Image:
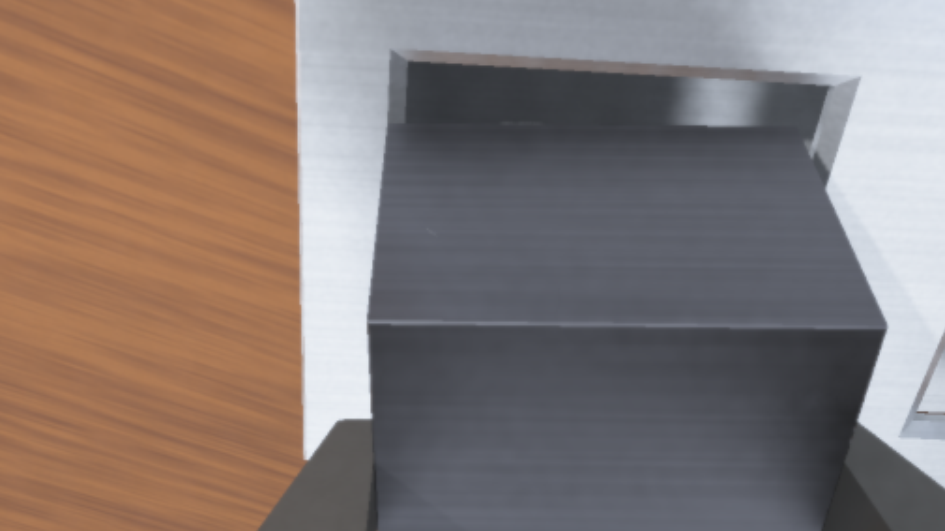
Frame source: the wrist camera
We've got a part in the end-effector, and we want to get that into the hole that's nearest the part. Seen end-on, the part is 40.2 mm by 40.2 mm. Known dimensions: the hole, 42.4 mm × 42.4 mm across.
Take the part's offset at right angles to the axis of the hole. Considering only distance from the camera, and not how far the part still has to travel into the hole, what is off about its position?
It is too far from the camera

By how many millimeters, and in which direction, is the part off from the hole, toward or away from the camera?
2.2 mm away from the camera

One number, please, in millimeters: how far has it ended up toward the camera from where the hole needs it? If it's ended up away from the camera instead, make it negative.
-2.2 mm

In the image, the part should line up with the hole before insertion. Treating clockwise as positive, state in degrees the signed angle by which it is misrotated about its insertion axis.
-3°

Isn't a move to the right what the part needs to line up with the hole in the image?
Yes

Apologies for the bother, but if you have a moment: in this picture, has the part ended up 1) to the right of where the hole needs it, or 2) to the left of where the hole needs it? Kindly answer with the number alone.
2

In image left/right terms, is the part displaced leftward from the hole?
Yes
